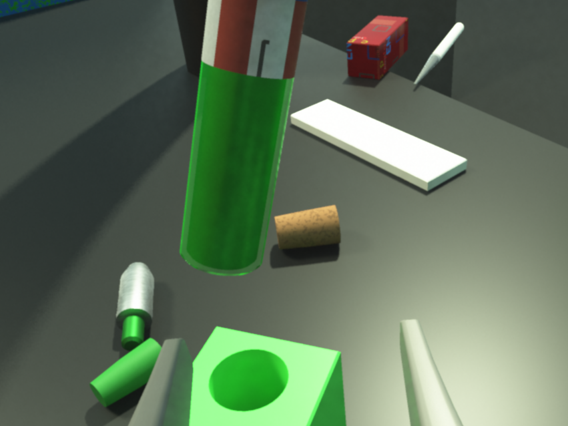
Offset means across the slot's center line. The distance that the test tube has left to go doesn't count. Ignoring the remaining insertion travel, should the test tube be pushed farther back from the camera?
No.

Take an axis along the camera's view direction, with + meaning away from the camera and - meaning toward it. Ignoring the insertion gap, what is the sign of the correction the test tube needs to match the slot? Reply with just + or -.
-

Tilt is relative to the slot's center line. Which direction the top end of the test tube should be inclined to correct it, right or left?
It should be inclined to the left.

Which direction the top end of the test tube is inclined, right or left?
It is inclined to the right.

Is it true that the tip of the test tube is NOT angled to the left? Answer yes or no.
no

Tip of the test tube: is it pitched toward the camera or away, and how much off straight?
Toward, 10.2°
